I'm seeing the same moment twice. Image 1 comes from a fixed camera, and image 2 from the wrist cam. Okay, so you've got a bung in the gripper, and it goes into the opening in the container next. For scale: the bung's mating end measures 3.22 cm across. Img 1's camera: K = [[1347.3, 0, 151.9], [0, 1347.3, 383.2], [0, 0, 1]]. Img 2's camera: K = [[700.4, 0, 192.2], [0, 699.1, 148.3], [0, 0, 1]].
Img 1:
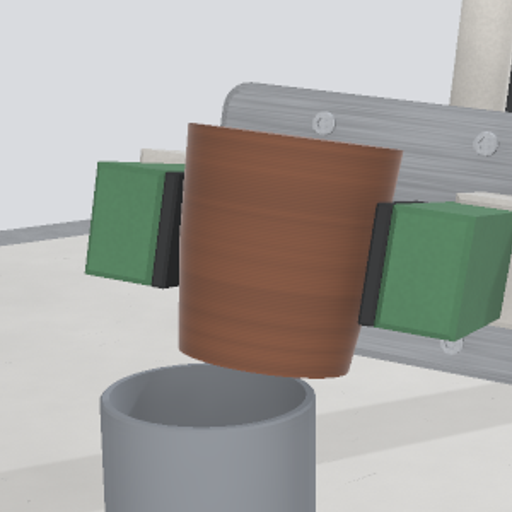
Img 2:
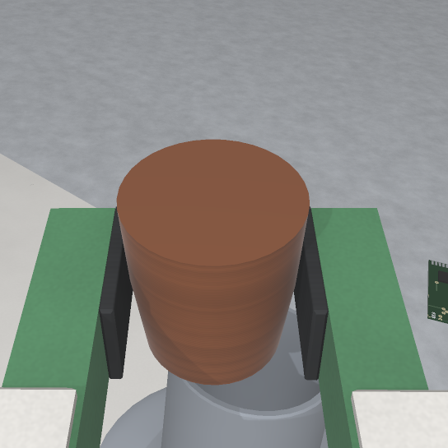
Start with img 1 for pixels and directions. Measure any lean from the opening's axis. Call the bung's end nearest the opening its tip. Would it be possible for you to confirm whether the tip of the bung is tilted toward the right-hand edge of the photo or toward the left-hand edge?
It is tilted toward the left-hand edge.
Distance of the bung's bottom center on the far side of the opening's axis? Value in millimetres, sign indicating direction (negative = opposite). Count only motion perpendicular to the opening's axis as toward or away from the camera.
-2.4
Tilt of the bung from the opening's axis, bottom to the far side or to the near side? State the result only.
near side
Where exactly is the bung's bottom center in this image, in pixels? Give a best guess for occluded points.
x=263, y=358
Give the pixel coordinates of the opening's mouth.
x=207, y=393
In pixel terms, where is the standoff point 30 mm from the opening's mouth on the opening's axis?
x=203, y=216
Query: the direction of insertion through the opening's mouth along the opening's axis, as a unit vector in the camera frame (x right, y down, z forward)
[0.03, 0.95, 0.31]
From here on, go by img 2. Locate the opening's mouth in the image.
x=254, y=350
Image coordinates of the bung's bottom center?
x=213, y=326
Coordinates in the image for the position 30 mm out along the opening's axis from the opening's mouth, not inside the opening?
x=273, y=234
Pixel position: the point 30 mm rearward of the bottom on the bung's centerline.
x=212, y=220
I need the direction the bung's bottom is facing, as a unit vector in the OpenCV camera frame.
[0.02, 0.80, 0.60]
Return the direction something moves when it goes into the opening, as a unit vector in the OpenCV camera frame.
[-0.08, 0.88, 0.46]
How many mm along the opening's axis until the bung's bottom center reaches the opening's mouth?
6.7 mm
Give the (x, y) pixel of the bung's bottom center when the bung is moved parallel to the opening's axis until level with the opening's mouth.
x=210, y=350
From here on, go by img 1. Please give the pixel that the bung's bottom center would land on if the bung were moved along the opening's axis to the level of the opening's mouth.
x=263, y=397
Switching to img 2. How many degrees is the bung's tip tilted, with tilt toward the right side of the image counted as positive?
4°
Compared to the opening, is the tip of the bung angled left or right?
Right.
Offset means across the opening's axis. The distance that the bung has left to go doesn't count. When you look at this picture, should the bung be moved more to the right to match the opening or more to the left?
right
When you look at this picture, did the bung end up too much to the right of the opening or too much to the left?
left
